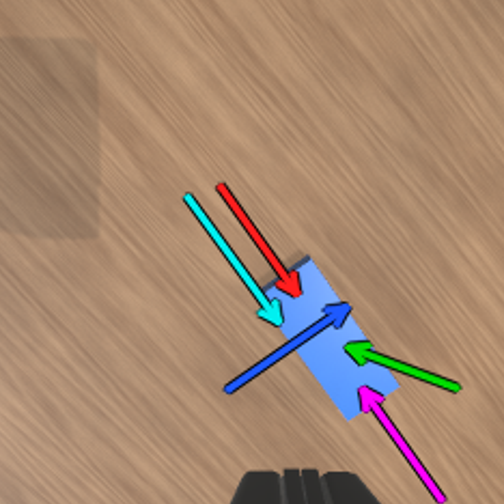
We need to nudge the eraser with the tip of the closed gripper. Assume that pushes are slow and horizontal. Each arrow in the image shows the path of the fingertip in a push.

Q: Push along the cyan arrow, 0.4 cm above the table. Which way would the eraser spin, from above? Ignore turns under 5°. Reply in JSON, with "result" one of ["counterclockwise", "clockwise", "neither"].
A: {"result": "counterclockwise"}
